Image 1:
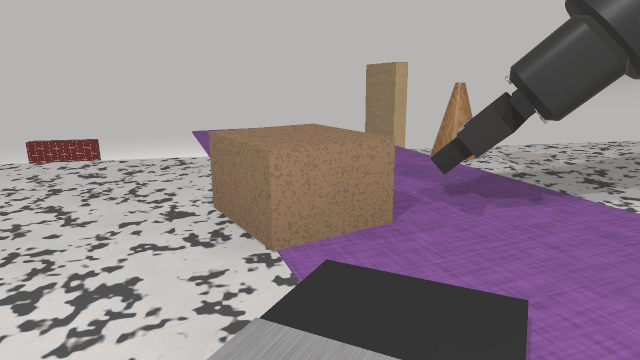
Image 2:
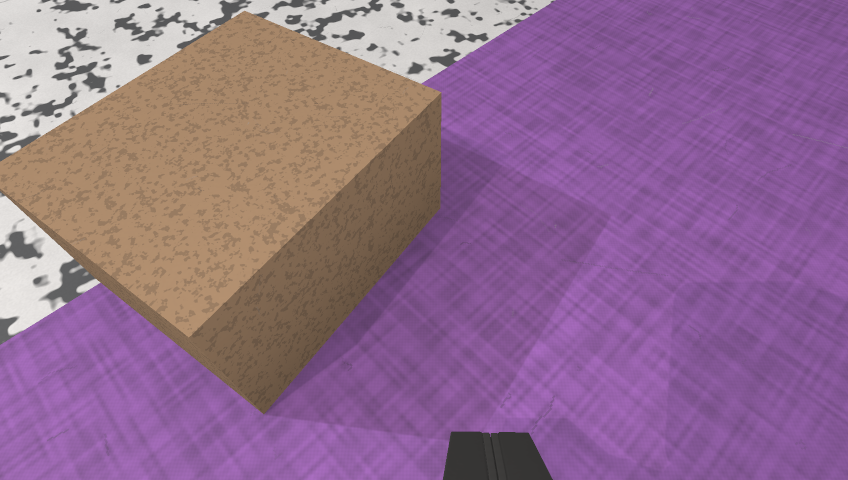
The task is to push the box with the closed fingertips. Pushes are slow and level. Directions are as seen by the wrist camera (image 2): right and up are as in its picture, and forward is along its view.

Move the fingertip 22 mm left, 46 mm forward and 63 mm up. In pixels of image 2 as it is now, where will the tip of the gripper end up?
[390, 170]

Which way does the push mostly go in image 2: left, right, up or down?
up

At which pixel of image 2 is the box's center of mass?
[253, 193]

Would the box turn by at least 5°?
Yes.
